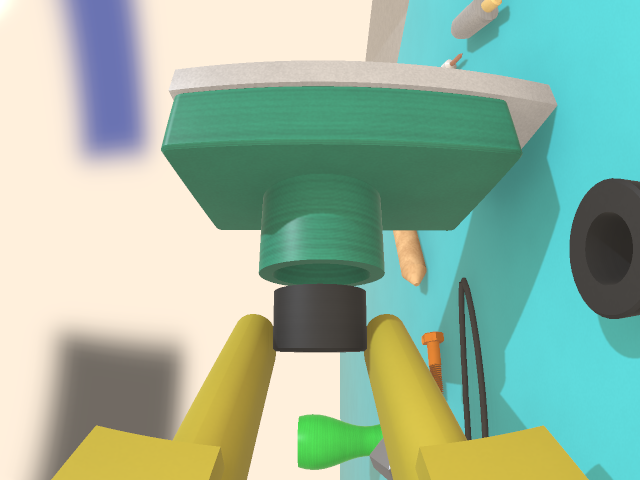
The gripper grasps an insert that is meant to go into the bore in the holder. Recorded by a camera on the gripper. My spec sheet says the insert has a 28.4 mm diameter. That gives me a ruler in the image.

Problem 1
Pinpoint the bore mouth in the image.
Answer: (321, 276)
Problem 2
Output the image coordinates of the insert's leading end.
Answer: (319, 292)
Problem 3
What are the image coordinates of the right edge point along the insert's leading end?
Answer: (365, 292)
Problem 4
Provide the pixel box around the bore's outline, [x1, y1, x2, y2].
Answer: [272, 263, 370, 285]
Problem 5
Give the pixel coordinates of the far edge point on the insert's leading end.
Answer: (320, 300)
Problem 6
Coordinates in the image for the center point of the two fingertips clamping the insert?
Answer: (319, 342)
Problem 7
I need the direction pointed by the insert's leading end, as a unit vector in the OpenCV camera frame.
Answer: [0.00, -0.95, 0.32]
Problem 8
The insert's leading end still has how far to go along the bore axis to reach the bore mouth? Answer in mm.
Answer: 5.2 mm
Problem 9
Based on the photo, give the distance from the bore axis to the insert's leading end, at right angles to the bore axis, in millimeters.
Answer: 0.9 mm
